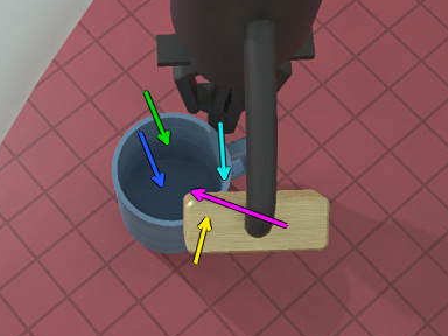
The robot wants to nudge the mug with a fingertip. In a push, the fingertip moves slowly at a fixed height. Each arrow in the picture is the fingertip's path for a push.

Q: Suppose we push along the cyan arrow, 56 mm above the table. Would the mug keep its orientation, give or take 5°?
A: No.
